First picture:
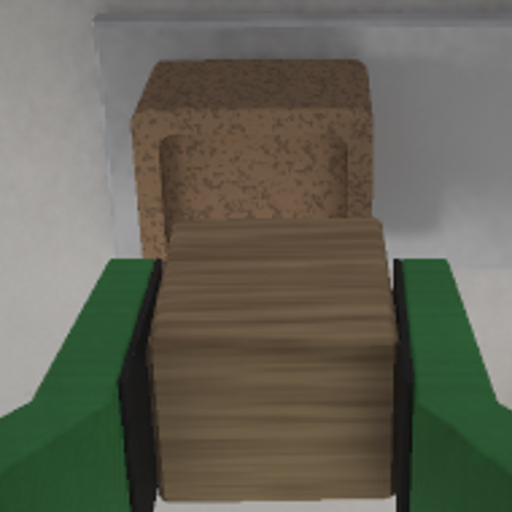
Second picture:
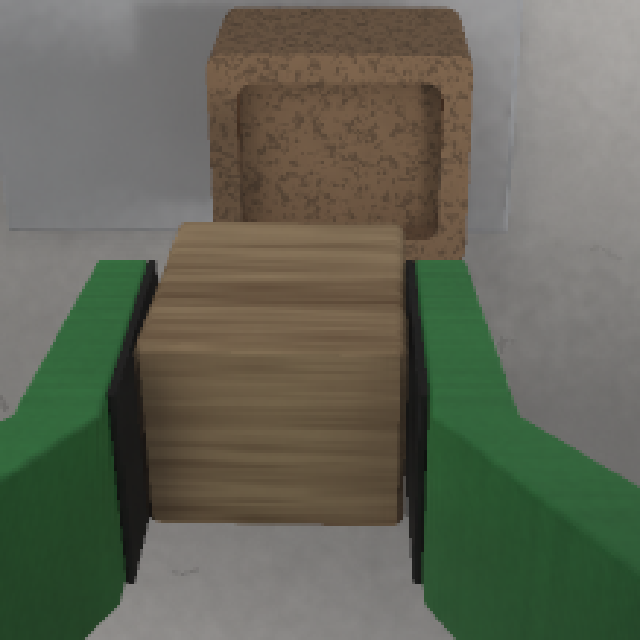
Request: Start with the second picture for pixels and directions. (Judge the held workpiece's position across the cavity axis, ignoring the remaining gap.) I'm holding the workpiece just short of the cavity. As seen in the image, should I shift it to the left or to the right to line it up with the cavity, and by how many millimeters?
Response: To the right, 4 mm
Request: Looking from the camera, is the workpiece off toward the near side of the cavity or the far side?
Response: Far side
